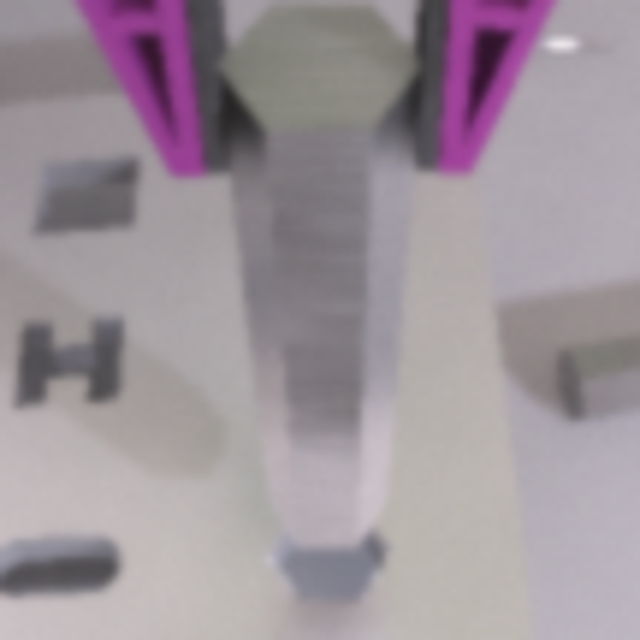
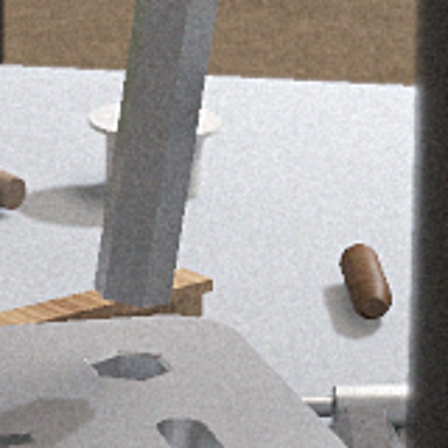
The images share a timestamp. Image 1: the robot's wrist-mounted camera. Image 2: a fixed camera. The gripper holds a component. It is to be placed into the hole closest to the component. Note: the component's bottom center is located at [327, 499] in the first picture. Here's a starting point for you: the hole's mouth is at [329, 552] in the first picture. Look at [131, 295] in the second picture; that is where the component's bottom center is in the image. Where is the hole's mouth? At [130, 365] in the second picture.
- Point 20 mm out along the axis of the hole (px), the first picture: [326, 489]
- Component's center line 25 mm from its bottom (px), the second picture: [147, 189]

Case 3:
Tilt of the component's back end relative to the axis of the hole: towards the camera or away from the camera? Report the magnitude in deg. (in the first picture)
7 degrees towards

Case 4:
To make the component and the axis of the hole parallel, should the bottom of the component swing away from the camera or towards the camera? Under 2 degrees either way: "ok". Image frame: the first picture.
Towards

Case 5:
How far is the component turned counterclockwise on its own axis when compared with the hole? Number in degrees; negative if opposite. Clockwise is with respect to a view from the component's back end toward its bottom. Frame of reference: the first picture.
-2
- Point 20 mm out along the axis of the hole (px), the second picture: [132, 282]
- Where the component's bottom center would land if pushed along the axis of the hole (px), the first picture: [329, 552]
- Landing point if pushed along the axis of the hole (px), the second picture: [129, 364]
